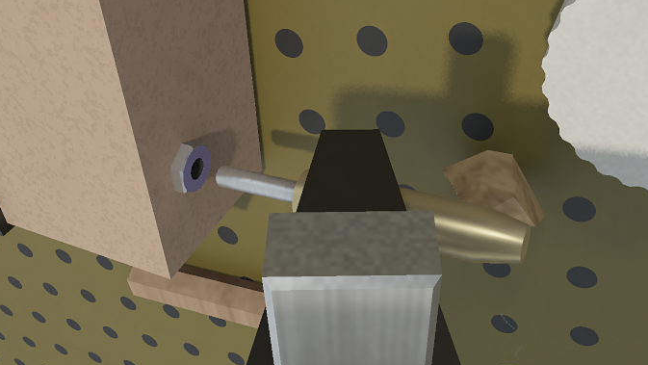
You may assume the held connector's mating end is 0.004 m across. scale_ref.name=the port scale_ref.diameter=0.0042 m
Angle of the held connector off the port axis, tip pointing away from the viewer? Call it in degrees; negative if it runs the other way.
5.8
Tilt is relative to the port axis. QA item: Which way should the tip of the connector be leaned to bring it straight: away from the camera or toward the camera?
The tip should be leaned 5.8° toward the camera.
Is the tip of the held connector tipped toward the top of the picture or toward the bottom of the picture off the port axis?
down
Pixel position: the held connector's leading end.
[220, 175]
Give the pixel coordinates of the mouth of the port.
[197, 168]
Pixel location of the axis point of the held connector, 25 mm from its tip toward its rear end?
[341, 202]
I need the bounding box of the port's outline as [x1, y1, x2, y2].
[190, 157, 203, 179]
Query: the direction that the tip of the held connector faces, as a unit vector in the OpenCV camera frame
[-0.91, -0.20, 0.37]
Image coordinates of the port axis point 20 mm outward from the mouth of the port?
[293, 196]
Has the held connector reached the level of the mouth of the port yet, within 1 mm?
no
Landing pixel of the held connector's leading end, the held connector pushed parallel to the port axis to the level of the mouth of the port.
[197, 168]
